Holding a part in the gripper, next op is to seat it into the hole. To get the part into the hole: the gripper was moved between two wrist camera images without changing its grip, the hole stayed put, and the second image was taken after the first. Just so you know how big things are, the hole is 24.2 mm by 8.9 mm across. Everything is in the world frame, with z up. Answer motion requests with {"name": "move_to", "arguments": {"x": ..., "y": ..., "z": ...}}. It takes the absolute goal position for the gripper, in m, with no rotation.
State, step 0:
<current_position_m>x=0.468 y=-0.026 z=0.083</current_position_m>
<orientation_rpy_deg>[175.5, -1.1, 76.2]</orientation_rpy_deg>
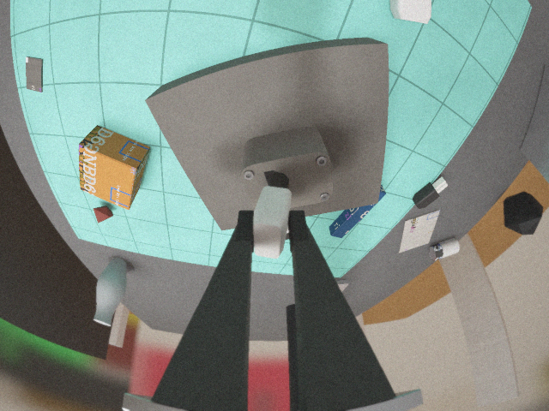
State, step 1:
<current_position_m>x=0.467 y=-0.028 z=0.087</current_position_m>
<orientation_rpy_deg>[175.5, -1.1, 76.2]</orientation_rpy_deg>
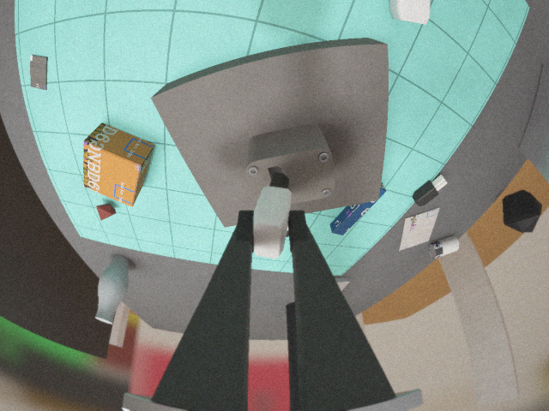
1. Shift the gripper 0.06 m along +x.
{"name": "move_to", "arguments": {"x": 0.527, "y": -0.028, "z": 0.087}}
